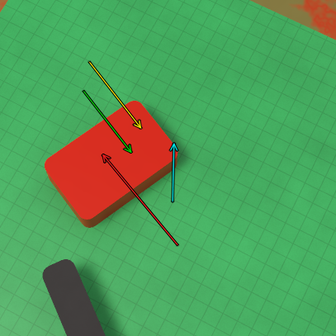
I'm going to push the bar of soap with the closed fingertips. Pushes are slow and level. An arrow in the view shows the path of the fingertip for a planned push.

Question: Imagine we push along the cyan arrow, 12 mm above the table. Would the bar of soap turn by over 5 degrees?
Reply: Yes
